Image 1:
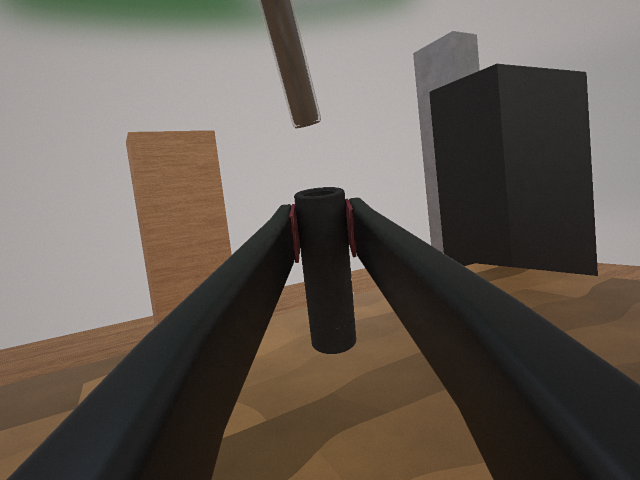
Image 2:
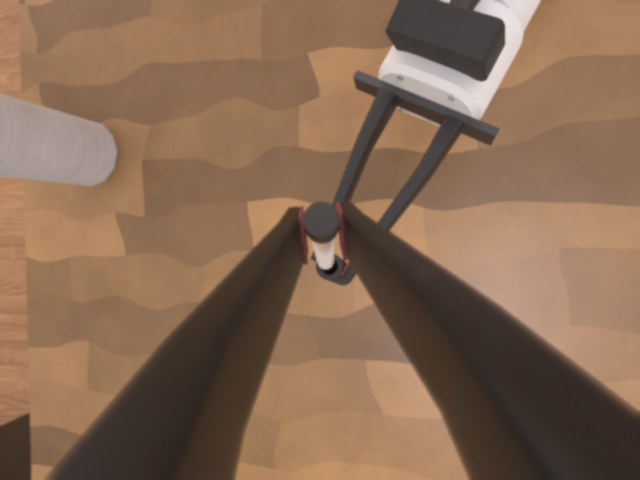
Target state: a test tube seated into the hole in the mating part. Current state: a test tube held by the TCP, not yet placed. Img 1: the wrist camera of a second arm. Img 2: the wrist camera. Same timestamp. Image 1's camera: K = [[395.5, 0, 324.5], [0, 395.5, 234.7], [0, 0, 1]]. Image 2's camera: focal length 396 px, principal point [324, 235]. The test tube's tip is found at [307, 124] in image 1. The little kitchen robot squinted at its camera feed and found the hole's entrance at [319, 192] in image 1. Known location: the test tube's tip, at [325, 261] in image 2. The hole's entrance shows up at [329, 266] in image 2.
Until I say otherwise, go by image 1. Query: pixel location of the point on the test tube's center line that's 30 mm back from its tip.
[280, 18]
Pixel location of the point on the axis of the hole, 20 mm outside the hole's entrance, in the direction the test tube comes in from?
[313, 129]
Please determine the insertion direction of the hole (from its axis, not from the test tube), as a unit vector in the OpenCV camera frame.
[0.09, 0.95, 0.30]
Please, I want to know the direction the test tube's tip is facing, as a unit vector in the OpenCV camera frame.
[0.24, 0.89, 0.39]
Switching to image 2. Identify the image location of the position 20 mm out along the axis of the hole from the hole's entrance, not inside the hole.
[322, 262]
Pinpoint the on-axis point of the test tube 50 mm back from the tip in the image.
[324, 246]
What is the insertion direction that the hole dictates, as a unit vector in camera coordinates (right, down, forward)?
[0.19, 0.18, 0.96]
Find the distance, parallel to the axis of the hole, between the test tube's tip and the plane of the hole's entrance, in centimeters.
2.18 cm
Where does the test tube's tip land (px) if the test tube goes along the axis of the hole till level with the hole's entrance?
[332, 265]
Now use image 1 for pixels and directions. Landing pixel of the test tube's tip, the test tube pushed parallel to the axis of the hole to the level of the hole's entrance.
[314, 193]
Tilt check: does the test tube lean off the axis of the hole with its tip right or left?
right
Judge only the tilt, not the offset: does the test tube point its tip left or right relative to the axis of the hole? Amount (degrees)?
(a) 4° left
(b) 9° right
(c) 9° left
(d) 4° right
b
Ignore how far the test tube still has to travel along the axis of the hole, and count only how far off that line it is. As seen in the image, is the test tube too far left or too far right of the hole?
Too far left
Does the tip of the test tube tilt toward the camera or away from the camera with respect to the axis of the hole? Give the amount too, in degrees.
away, 5°
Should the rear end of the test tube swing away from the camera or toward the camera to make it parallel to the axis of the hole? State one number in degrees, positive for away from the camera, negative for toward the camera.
5
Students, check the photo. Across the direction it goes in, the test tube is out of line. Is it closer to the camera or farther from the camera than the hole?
Closer
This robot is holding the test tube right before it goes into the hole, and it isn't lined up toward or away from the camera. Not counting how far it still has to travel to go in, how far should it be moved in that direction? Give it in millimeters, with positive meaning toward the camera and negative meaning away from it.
-1.4 mm
